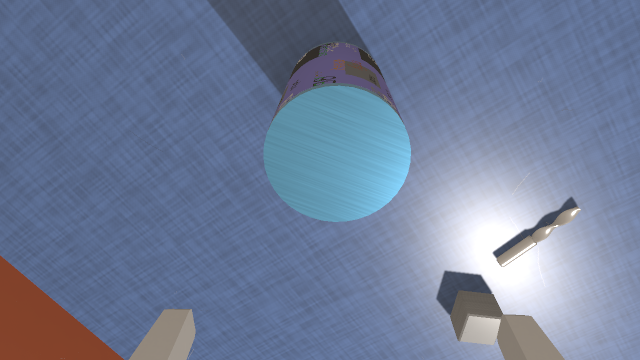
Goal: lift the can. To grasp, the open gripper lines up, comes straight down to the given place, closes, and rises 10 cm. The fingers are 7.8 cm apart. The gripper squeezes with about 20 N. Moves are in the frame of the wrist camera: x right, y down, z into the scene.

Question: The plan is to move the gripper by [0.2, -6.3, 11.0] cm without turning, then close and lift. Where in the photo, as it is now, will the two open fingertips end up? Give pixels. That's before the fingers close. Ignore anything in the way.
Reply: [259, 128] and [412, 129]

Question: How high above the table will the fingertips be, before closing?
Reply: 9.0 cm

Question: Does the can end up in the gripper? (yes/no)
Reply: yes

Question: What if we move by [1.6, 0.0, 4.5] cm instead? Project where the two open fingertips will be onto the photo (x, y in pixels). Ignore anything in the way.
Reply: [273, 280] and [491, 283]

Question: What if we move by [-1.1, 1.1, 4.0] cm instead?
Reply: [195, 315] and [420, 319]

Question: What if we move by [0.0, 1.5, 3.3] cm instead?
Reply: [222, 332] and [457, 337]

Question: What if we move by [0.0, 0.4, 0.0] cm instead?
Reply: [193, 335] and [499, 340]

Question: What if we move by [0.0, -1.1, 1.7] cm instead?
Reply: [210, 264] and [475, 268]

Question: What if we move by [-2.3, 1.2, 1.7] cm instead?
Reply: [133, 341] and [396, 347]
